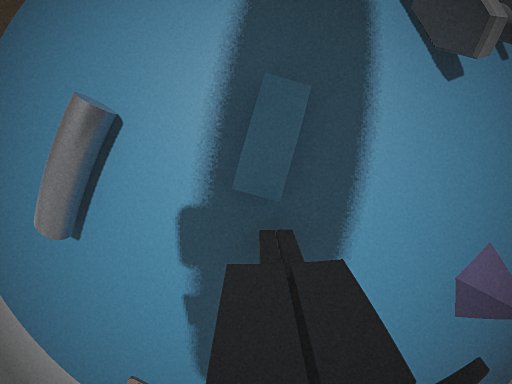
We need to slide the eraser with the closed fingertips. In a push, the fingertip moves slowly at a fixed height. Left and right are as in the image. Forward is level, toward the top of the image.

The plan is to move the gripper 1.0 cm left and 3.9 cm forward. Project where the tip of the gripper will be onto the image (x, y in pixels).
(255, 170)

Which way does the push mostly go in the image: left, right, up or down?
up

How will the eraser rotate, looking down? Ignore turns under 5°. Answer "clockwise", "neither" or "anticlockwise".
clockwise
